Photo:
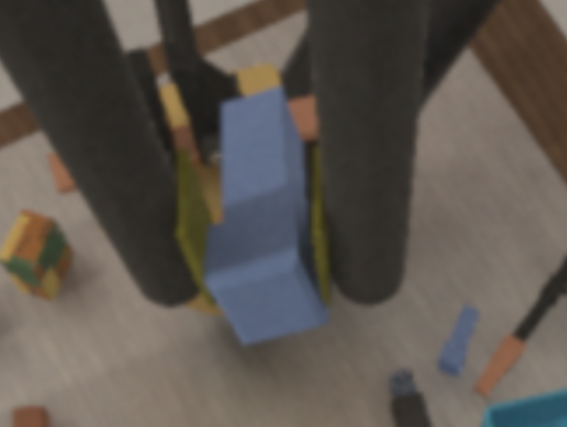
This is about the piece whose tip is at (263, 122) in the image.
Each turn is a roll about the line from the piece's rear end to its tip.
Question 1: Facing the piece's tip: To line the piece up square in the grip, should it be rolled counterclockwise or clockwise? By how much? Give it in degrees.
Counterclockwise, 14.7°

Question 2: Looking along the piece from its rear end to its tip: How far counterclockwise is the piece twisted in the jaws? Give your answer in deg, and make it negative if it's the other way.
14.7

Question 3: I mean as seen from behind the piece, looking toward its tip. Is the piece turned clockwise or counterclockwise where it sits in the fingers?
Counterclockwise
